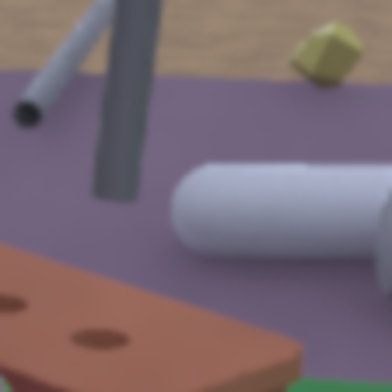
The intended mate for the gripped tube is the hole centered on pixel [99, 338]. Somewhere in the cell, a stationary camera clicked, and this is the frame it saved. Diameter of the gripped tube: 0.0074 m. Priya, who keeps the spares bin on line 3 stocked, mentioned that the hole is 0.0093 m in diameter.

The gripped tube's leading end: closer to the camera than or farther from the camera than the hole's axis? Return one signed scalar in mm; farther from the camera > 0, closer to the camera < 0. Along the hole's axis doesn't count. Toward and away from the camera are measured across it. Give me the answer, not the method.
14.2
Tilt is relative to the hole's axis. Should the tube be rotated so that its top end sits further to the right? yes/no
no
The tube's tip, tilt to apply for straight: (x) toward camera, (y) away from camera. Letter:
y
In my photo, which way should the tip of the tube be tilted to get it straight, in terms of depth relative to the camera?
Away from the camera
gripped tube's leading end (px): (113, 197)
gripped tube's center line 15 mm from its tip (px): (126, 101)
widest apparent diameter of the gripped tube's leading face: 48 px
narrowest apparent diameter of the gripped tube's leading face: 10 px
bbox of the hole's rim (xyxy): [68, 328, 130, 349]
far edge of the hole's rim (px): (99, 328)
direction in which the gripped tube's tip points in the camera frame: [-0.14, 0.97, 0.21]
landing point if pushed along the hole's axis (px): (108, 308)
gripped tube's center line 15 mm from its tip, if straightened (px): (118, 102)
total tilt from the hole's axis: 7°
